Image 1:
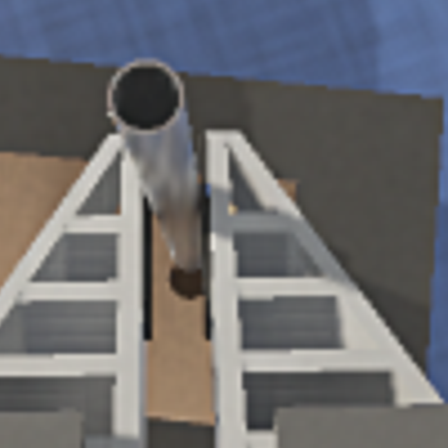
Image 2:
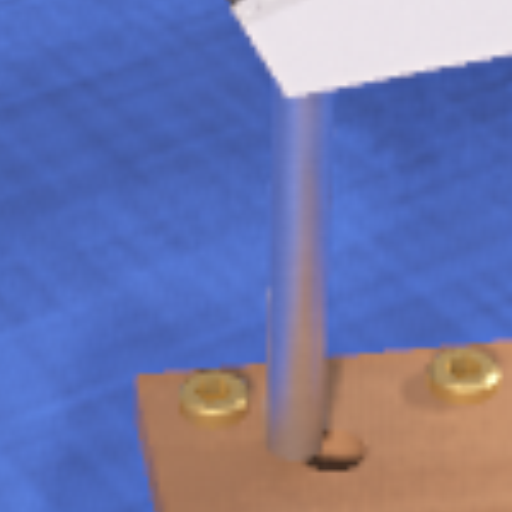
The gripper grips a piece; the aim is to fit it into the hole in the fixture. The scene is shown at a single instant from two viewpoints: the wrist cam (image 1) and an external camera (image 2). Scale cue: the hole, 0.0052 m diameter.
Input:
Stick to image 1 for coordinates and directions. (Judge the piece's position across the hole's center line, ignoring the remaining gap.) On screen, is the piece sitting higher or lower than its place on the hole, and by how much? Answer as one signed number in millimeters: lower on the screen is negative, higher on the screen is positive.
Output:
+3.0 mm

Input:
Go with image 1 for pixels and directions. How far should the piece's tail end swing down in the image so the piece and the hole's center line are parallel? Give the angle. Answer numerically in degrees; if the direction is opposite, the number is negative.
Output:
-2
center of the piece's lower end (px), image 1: (190, 252)
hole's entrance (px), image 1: (189, 278)
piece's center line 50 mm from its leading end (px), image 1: (170, 183)
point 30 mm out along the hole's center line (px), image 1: (182, 240)
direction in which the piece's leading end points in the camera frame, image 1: [0.04, 0.19, 0.98]
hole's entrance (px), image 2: (331, 450)
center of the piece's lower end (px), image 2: (293, 442)
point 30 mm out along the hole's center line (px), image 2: (330, 117)
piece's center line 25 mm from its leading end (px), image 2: (301, 165)
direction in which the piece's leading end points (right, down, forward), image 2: [0.04, 0.86, 0.50]
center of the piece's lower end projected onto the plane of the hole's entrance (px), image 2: (293, 455)
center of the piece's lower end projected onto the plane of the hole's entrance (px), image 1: (190, 254)
